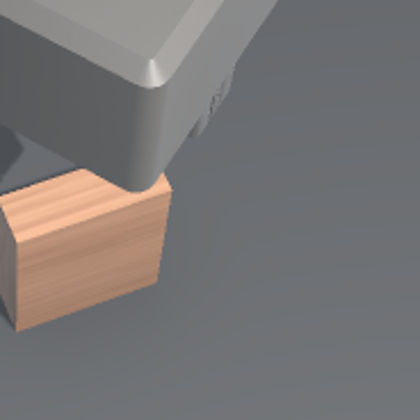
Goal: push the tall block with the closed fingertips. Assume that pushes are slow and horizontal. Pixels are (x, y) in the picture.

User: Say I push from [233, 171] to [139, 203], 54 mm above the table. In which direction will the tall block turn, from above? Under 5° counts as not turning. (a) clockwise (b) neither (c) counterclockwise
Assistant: b

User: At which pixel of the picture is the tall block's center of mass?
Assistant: [81, 242]

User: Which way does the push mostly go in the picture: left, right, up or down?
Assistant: left
